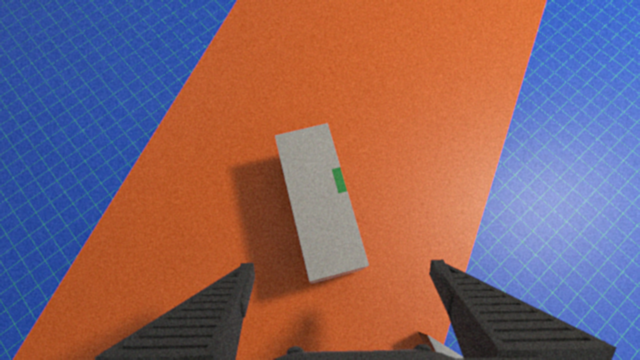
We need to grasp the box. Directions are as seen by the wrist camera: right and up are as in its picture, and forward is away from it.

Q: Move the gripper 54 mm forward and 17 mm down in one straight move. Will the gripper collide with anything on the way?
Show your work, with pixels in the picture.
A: Path of the gripper's tip: (342, 268) to (336, 275)
Height above the table: 67 mm to 10 mm
Nothing is in the way.
Answer: No.
